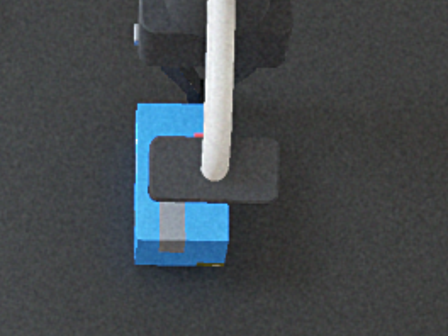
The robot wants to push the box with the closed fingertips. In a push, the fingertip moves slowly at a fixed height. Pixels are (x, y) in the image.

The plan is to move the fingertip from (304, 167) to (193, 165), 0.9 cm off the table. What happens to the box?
It slides, and turns counterclockwise by about 25° (seen from above).
